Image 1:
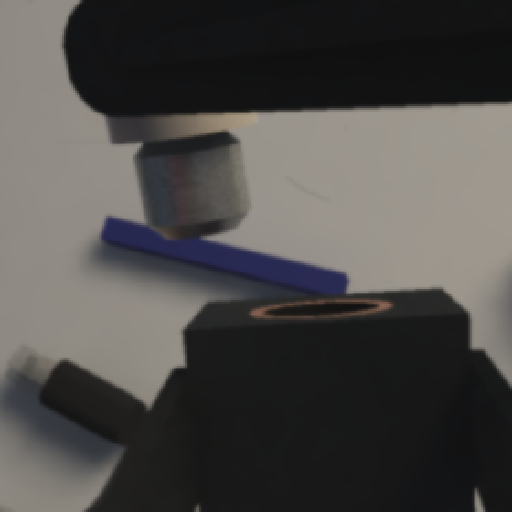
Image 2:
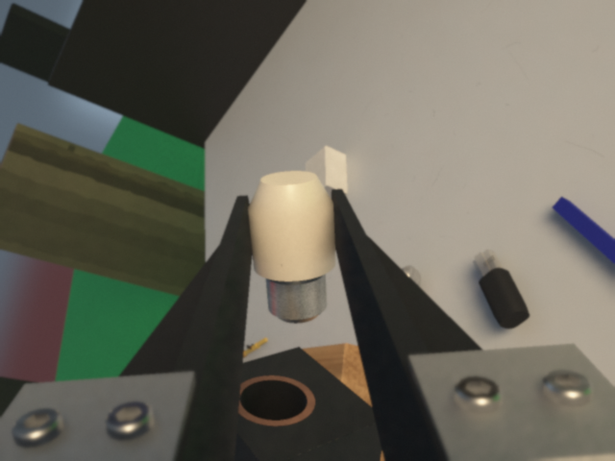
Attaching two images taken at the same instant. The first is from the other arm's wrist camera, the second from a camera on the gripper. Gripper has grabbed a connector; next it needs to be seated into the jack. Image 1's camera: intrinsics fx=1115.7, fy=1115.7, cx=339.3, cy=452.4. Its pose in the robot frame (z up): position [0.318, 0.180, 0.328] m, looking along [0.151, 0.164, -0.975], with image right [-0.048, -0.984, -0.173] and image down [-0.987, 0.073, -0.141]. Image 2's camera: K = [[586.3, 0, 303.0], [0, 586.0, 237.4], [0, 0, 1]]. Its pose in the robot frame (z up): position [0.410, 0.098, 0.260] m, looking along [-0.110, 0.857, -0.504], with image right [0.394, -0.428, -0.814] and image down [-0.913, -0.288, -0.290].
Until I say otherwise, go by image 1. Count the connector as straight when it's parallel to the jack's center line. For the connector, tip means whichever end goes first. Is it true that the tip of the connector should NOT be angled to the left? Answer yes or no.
no

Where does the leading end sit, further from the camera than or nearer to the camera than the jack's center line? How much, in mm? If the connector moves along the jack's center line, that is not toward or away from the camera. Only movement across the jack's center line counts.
further, 18.0 mm

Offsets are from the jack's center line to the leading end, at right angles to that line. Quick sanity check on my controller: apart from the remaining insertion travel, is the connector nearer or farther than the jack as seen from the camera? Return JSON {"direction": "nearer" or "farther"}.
{"direction": "farther"}

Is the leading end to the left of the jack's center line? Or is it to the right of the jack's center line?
left

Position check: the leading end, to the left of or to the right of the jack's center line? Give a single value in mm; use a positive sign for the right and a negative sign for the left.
-15.7

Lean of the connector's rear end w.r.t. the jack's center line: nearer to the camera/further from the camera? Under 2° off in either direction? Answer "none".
nearer

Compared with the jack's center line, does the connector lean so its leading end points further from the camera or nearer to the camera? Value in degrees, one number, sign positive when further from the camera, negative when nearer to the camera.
+6
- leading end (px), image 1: (201, 231)
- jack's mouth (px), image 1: (320, 309)
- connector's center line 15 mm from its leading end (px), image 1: (183, 124)
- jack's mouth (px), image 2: (273, 399)
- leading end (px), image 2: (298, 313)
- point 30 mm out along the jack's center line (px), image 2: (282, 280)
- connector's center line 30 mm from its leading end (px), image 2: (290, 203)
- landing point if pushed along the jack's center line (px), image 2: (295, 348)
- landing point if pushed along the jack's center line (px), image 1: (207, 302)

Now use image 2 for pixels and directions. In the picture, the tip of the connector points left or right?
right

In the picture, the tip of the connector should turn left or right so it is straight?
left
